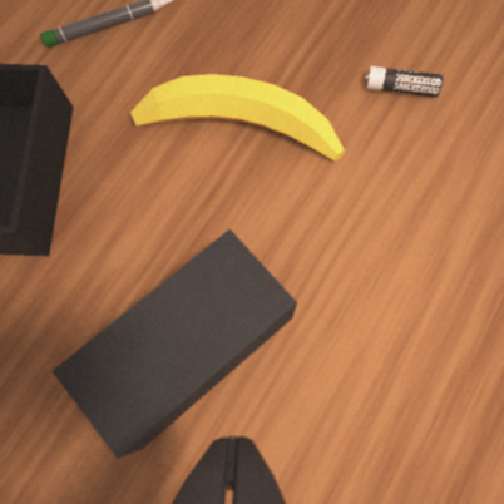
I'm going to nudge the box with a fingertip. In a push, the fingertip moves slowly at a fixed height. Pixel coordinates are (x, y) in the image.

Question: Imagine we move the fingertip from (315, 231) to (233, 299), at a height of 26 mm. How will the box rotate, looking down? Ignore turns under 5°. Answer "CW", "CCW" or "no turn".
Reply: no turn
